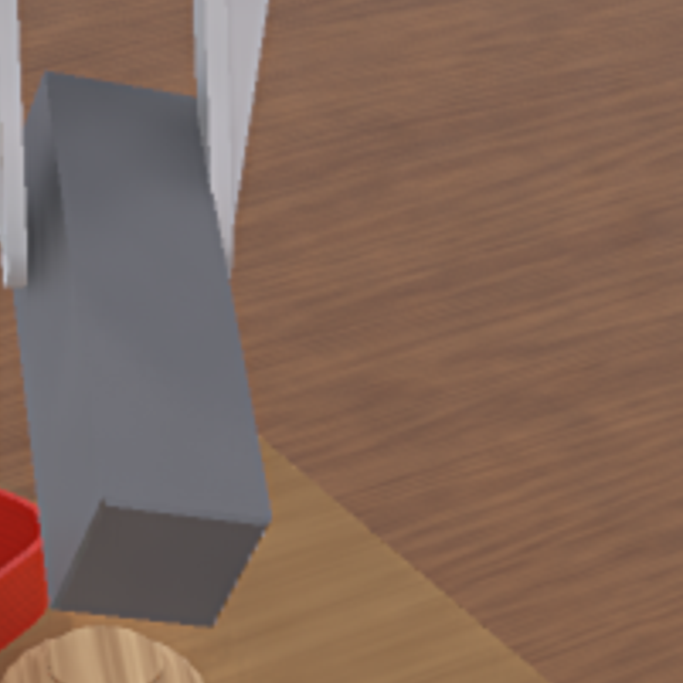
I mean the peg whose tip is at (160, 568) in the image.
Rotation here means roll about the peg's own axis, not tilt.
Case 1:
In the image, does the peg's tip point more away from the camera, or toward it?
toward
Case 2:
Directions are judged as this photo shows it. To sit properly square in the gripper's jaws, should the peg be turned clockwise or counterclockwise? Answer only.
counterclockwise
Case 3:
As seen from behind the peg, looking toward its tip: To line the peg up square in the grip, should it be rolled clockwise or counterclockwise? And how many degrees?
14 deg clockwise
